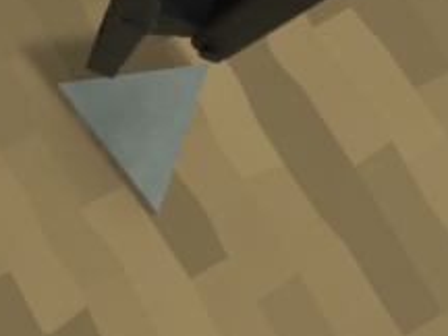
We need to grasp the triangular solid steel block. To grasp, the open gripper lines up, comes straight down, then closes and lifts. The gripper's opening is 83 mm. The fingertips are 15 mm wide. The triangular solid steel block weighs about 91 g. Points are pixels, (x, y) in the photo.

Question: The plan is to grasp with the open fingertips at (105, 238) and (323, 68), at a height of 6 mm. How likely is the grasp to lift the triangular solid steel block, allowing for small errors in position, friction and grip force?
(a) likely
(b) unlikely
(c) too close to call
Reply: c
